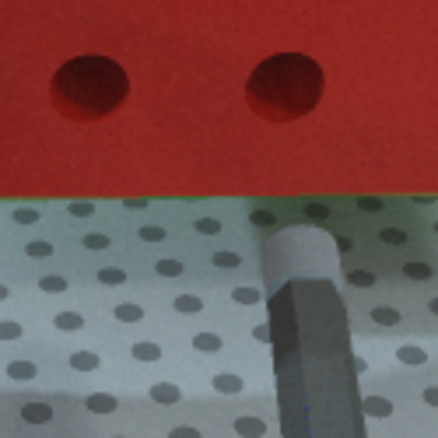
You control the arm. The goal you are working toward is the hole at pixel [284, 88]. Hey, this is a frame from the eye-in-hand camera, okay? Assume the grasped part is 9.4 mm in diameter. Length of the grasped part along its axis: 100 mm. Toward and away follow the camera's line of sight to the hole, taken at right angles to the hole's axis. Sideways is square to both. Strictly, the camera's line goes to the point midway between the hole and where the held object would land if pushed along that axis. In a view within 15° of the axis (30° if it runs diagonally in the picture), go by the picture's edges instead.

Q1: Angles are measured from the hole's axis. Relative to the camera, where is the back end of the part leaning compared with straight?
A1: Away from the camera

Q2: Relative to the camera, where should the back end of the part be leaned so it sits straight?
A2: Toward the camera

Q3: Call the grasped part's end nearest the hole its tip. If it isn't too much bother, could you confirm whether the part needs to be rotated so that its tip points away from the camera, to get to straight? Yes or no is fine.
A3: Yes

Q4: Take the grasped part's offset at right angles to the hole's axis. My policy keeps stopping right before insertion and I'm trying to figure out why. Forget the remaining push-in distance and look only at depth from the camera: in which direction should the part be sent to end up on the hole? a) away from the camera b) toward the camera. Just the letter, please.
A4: b

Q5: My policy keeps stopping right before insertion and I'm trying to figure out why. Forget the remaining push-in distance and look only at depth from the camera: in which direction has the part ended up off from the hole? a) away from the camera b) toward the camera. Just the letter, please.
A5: a

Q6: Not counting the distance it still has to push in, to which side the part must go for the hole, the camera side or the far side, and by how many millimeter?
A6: To the camera side, 12 mm.

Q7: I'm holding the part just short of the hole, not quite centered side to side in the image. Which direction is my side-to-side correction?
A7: Rightward.

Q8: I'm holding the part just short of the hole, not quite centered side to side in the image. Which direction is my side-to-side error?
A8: Leftward.

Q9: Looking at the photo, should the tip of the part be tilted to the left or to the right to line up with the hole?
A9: To the left.

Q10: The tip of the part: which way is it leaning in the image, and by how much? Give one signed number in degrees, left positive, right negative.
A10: -5°
